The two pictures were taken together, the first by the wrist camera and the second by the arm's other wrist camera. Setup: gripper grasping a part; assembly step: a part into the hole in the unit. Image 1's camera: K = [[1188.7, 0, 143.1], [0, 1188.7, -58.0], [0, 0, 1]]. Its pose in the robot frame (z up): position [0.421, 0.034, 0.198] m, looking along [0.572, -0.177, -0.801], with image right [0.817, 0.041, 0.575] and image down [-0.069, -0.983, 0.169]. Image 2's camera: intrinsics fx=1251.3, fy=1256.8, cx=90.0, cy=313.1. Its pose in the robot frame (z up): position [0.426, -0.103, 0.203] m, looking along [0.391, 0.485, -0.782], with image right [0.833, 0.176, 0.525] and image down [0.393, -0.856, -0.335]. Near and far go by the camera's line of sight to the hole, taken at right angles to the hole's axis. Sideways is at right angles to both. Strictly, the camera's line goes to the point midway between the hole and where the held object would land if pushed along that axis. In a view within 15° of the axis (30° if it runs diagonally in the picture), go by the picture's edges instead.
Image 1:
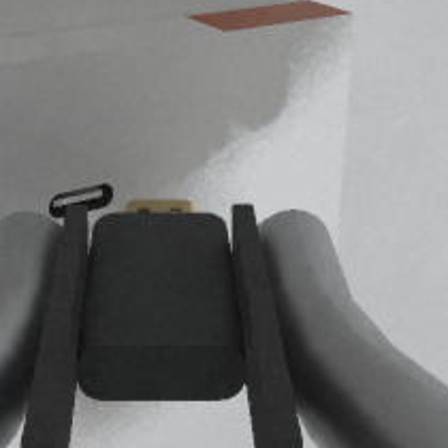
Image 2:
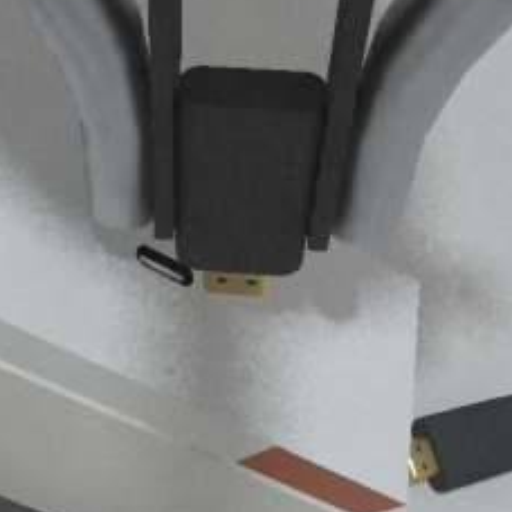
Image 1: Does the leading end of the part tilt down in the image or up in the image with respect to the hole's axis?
up
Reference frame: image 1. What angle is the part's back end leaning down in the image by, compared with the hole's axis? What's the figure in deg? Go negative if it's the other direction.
+19.5
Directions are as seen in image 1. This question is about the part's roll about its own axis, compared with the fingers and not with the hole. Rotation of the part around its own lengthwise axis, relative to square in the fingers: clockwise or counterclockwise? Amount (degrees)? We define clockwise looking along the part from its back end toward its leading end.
0.0 deg
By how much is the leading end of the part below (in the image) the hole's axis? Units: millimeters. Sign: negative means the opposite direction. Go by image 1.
-4
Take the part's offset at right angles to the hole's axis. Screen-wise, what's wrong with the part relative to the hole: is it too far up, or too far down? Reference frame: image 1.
It's too far up on the screen.
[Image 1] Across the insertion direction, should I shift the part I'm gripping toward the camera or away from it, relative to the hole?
I should shift it toward the camera.
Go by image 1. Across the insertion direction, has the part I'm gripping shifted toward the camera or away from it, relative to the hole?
It has shifted away from the camera.
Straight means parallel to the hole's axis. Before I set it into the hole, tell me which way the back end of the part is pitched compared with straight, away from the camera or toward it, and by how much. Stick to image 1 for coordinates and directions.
Toward the camera by 30.6°
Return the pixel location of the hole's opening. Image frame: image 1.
(81, 200)
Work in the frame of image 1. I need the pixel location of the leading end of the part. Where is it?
(159, 209)
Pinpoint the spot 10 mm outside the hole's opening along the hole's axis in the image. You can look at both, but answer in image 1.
(130, 232)
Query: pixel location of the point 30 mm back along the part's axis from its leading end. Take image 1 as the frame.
(160, 334)
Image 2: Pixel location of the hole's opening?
(165, 265)
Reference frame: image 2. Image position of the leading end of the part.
(236, 287)
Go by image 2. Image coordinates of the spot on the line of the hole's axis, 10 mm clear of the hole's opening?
(213, 234)
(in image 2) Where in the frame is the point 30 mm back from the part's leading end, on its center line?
(248, 132)
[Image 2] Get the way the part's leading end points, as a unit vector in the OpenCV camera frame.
[0.06, 0.51, 0.86]
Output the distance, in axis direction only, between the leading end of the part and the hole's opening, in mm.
4 mm
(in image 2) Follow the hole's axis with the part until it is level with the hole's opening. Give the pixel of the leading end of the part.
(215, 299)
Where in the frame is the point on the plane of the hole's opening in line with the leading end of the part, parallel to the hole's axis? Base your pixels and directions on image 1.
(138, 196)
